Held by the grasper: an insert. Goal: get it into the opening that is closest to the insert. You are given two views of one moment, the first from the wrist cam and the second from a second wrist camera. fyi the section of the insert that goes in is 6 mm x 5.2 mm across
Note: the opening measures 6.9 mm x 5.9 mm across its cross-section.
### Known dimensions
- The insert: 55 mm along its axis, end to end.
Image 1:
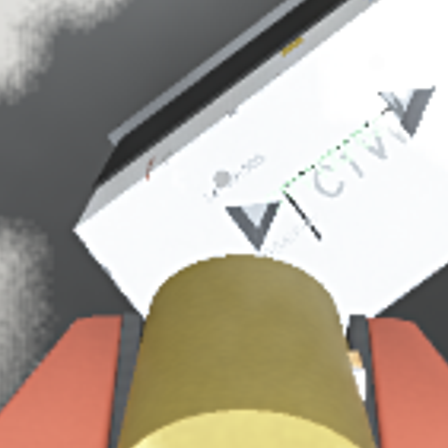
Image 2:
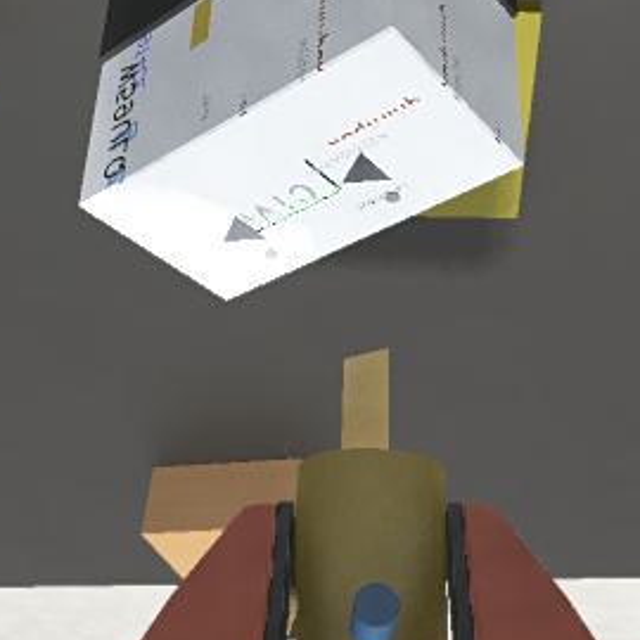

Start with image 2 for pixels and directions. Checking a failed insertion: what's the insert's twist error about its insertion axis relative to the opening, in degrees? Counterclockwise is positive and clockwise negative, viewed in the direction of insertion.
-40°
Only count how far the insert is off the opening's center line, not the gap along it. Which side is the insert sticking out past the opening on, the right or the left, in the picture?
right
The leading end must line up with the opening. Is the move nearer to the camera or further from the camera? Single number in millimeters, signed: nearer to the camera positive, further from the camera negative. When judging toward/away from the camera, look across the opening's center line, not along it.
-0.1
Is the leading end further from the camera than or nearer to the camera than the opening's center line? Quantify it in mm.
nearer, 0.1 mm
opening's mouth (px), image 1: [254, 220]
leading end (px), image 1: [243, 281]
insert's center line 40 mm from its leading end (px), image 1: [246, 420]
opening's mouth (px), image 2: [364, 171]
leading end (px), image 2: [373, 360]
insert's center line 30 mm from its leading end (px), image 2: [369, 604]
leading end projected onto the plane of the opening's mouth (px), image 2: [374, 171]
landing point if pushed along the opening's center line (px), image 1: [243, 221]
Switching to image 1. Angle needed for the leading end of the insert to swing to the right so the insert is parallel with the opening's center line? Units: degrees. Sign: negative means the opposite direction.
0
